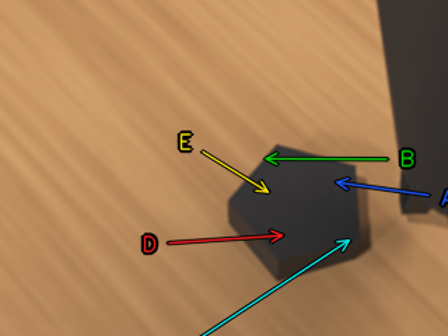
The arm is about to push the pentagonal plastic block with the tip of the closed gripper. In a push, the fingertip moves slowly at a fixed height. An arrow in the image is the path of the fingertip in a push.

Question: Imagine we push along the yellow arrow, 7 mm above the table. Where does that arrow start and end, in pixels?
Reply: From (202, 151) to (267, 191)

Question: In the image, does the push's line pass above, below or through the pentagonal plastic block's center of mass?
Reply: Through it

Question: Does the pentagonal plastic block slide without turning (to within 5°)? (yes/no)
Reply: yes
